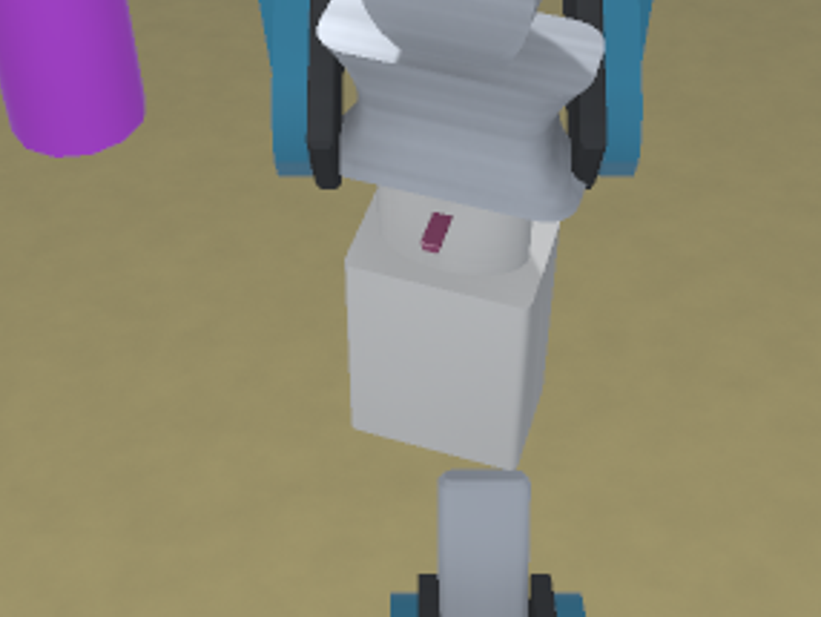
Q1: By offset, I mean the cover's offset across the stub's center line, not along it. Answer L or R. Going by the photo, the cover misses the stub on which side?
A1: L
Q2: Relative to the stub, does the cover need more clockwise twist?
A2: No.
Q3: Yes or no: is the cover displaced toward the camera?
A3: Yes
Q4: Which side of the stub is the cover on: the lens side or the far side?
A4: the lens side
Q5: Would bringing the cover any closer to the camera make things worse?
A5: Yes
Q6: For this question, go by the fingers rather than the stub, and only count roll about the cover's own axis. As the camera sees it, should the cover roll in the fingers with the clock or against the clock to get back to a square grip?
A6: against the clock
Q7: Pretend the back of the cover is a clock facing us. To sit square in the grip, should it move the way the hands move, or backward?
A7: It should move backward, 17°.
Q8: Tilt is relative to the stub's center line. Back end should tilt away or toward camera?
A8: away
